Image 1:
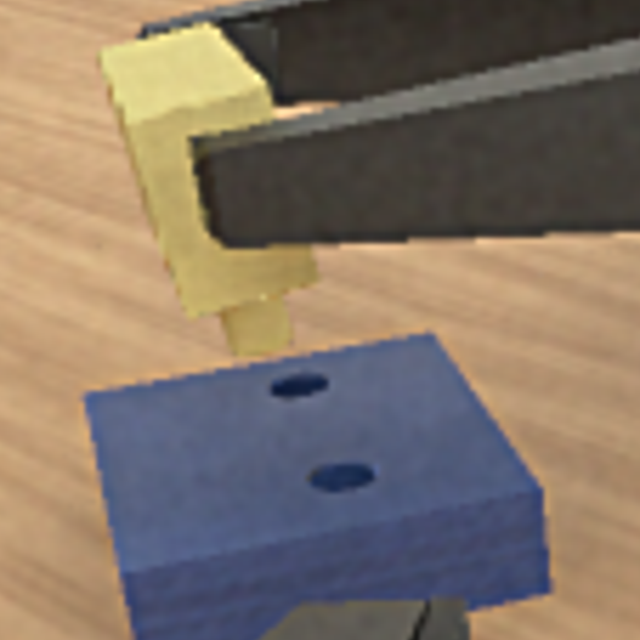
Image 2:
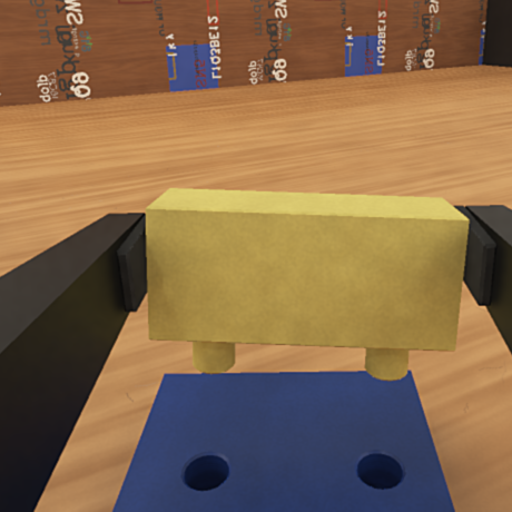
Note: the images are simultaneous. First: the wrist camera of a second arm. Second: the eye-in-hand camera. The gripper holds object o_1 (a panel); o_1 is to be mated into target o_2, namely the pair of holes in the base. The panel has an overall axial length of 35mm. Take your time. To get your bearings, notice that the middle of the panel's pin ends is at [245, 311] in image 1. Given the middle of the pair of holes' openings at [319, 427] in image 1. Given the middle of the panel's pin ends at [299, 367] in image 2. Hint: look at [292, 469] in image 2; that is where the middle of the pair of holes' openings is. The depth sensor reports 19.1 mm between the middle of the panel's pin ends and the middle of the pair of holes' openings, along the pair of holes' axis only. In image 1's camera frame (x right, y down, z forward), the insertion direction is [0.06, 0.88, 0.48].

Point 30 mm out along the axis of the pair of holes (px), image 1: [289, 233]
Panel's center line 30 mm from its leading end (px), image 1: [184, 105]
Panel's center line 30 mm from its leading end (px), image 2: [305, 228]
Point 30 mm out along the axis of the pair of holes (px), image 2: [288, 344]
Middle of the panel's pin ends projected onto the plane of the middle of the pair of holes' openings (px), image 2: [301, 441]
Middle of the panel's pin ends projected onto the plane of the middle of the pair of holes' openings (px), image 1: [265, 432]
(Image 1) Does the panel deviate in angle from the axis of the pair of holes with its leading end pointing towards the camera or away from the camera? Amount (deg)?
Towards, 3°
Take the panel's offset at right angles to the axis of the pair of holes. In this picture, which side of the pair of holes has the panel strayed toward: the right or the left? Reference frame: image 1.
It has strayed toward the left.
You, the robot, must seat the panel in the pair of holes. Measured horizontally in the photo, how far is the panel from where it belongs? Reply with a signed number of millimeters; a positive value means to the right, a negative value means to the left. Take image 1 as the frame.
-7.9 mm
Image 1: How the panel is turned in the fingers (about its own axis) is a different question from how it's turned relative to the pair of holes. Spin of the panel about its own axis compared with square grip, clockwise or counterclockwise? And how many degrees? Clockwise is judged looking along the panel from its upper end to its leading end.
0°
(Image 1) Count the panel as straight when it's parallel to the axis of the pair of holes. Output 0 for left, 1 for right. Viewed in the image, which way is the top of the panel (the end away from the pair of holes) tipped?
0
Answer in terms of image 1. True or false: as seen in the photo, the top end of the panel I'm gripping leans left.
True
